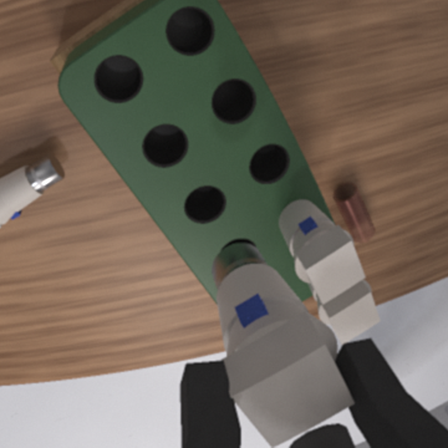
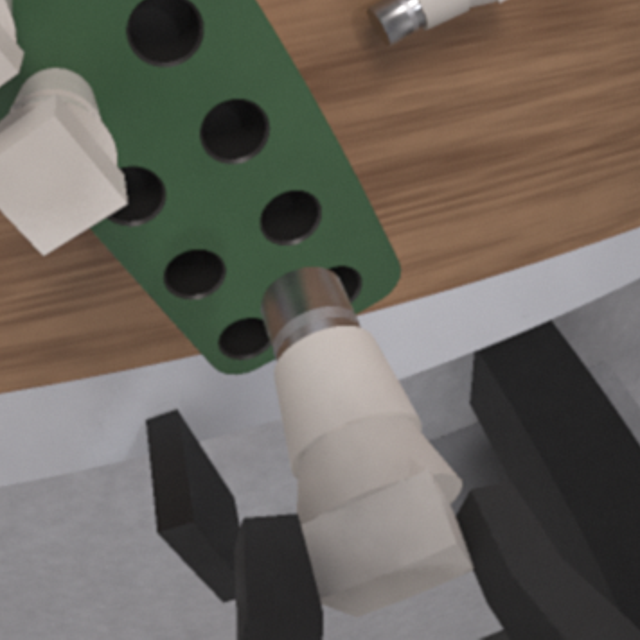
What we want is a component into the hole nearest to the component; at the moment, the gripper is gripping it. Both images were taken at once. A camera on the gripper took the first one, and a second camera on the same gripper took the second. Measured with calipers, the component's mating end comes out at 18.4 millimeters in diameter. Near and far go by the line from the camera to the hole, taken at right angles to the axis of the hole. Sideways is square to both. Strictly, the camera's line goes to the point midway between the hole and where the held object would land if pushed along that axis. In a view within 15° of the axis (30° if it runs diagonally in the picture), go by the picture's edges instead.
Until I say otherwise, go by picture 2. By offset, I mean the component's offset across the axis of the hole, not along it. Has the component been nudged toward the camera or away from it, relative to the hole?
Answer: Away from it
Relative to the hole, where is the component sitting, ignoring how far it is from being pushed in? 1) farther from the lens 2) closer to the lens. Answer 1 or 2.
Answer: 1
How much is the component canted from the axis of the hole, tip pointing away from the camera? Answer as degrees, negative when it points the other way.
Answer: -8
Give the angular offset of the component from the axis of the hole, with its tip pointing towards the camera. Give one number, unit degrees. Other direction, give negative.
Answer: +8
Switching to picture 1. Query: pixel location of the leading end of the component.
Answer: (237,265)
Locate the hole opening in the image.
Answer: (205,205)
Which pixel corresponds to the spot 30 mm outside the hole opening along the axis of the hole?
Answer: (219,239)
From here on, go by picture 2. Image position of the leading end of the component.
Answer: (300,296)
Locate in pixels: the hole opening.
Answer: (235,132)
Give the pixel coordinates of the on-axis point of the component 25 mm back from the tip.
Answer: (335,389)
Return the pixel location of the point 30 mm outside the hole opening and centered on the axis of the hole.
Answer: (260,182)
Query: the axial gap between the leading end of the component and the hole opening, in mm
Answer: 62
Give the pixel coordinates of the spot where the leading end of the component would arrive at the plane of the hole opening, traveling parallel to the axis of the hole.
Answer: (240,163)
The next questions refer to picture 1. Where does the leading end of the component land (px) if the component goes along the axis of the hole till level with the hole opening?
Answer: (202,185)
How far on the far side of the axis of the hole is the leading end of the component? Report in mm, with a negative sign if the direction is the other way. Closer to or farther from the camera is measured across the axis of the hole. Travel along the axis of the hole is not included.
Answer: -10
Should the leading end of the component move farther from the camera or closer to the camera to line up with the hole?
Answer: Farther
